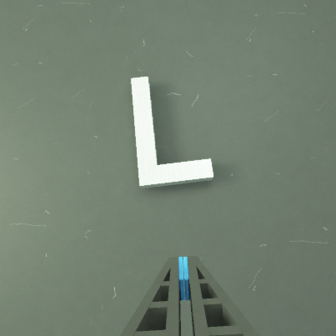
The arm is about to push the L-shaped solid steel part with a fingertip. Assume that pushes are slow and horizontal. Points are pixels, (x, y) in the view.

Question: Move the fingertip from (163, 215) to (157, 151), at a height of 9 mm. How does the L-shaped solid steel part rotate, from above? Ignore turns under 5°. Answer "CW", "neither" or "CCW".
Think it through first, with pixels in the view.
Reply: In the view, it goes mostly up.
The center of mass is at (156, 143).
The push's line passes through the center of mass.
Pushing up, through the center of mass, slides it with almost no turn.
Answer: neither
